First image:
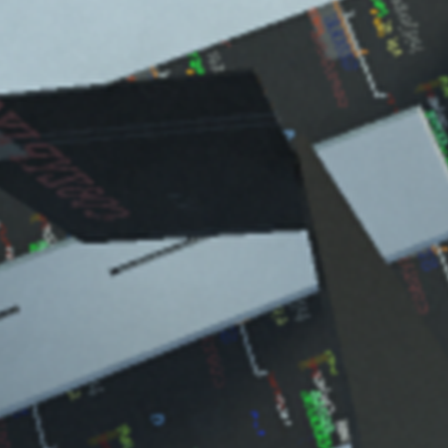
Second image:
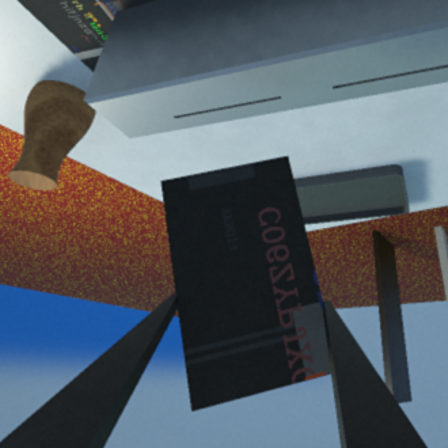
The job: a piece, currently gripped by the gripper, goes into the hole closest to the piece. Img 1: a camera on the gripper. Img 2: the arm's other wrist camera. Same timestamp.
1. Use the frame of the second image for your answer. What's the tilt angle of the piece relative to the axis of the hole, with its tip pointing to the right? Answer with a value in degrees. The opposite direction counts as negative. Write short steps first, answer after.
Tip at (225, 168)
50 mm back along its center line: (248, 288)
If it were straight, that would be at (210, 289)
The difference has a component of 38.4 px to the right
At about 2.72 px/mm, that's 38.4 / 2.72 = 14.1 mm
Its tail end leans asin(14.1 / 50) = 16° that way, so its tip points to the left
Final answer: -16
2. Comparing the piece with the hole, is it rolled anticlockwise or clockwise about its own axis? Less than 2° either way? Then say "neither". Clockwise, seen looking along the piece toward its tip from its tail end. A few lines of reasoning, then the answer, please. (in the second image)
Across its tip, its midline runs from (164, 180) to (285, 156)
Matched to the hole, that would run from (172, 184) to (282, 150)
So it's rolled about 19° clockwise
Final answer: Clockwise
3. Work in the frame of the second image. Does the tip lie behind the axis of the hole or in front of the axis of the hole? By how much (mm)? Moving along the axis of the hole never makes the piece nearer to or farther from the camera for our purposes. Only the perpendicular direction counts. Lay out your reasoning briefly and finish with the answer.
Tip at (225, 168), hole at (225, 107)
Gap along the axis ≈ 33.0 mm
Pushed straight in, it lands at (233, 106)
Its miss has a component of 2.7 px toward the viewer
Scale that way ≈ 1.35 px/mm
Offset = 2.7 / 1.35 = 2.0 mm
Final answer: 2.0 mm in front
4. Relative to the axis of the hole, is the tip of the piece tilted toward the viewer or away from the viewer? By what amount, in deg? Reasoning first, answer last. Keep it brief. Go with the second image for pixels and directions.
If it were straight, the piece would be seen about 61° from end-on
It's seen about 71° from end-on
Its tail end leans 71 - 61 = 10° away from the viewer, so its tip points toward the viewer
Final answer: 10° toward
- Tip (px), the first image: (203, 235)
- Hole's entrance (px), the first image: (213, 233)
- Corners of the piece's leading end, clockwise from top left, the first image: (90, 240), (322, 225), (322, 230), (90, 244)
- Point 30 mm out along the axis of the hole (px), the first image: (219, 229)
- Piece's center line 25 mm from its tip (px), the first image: (173, 205)
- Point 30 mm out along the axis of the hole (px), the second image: (218, 163)
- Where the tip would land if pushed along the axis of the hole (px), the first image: (199, 239)
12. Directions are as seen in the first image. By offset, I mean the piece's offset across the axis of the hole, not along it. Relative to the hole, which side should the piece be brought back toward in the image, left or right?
Right
